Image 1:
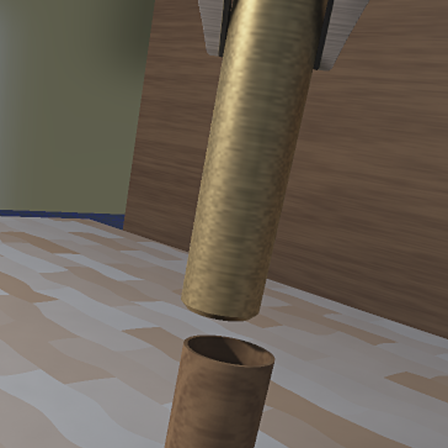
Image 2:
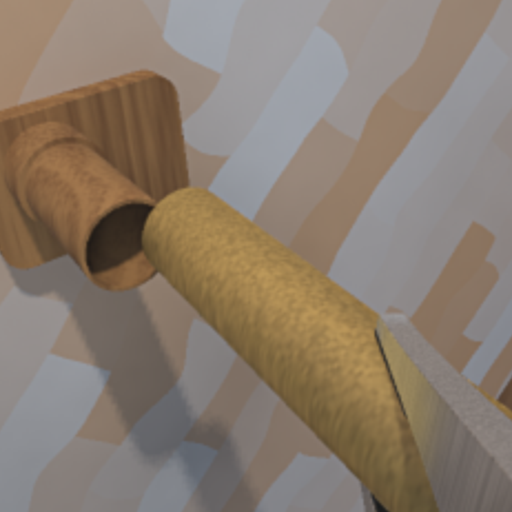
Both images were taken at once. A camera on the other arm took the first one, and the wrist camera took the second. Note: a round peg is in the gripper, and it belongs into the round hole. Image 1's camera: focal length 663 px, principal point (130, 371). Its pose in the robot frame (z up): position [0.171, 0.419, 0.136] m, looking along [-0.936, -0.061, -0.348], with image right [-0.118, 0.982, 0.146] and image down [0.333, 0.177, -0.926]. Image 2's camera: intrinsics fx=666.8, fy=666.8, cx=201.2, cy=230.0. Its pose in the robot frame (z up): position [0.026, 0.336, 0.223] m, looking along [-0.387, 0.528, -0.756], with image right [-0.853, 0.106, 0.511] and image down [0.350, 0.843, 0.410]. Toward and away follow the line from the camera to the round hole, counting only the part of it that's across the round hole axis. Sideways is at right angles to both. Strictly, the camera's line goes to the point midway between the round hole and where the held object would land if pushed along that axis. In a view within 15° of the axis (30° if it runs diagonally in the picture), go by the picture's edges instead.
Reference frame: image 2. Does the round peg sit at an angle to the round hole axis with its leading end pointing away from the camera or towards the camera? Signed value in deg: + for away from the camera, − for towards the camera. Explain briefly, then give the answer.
If it were straight, the round peg would be seen about 39° from end-on
It's seen about 39° from end-on
Its rear end leans 39 - 39 = 0°
Answer: 0
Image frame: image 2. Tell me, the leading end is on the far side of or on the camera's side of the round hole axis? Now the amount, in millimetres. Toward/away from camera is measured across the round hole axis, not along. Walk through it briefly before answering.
Image 2: leading end at (181, 228), round hole at (129, 246)
Image 1: leading end at (218, 310), round hole at (229, 350)
Let g be the gap along the axis, d the offset away from image 2's camera, and s the offset downward in image 2
s ≈ -13.2 mm
In image 2 it looks 6.5 mm out along the axis: 0.6 g + 0.8 d + 0.05 s = 6.5
In image 1 it looks 11.7 mm out along the axis: 0.96 g + 0.17 d - 0.24 s = 11.7
Solving: g = 8.4 mm, d = 2.6 mm
Answer: far side, 2.6 mm
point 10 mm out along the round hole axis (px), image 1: (235, 319)
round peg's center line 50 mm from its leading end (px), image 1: (250, 148)
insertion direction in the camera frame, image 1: [-0.15, 0.93, 0.35]
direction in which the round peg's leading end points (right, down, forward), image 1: [-0.14, 0.92, 0.37]
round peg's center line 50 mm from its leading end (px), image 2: (292, 324)
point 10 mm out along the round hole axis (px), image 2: (145, 262)
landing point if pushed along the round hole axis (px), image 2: (166, 215)
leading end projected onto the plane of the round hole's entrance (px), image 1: (213, 335)
